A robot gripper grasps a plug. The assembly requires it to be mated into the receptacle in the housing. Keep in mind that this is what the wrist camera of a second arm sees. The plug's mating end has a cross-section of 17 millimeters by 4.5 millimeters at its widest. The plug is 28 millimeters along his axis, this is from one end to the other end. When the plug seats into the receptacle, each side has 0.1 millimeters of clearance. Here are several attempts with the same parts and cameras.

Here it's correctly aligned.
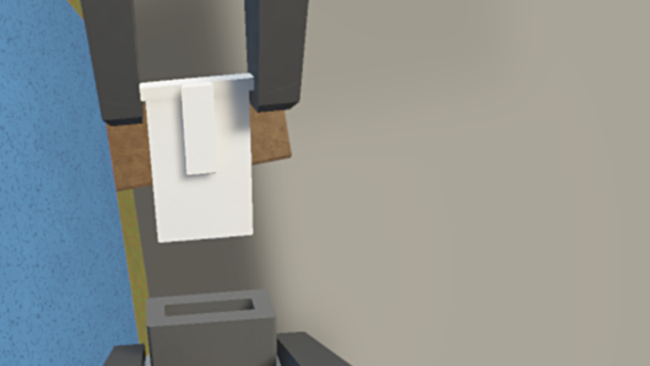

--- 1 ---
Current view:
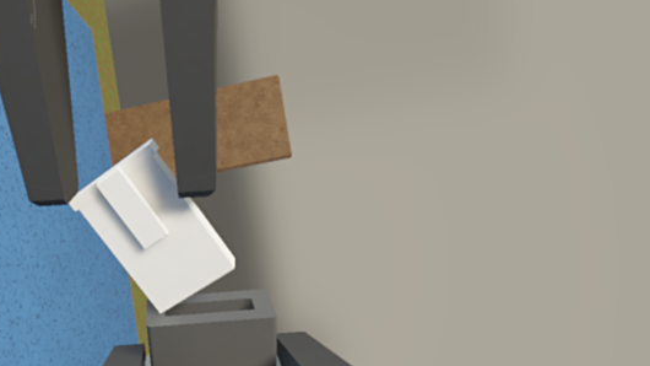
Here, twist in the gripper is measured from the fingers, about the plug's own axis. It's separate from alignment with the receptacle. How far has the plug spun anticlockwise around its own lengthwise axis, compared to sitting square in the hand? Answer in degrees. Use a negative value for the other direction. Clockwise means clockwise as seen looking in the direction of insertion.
-1
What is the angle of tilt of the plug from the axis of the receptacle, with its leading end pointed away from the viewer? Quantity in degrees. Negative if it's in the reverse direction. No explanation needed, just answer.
-5

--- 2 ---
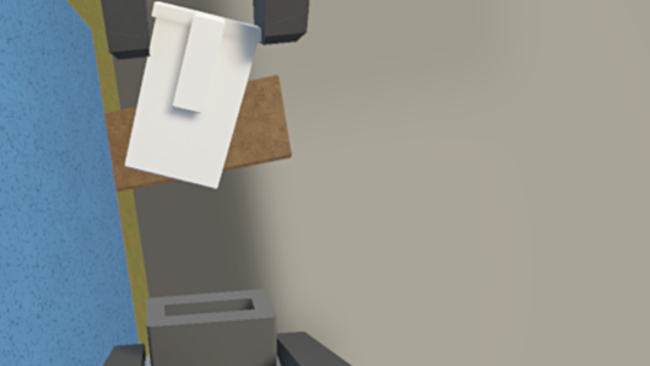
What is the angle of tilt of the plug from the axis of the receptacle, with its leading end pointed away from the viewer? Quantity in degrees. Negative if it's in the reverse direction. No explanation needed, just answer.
0
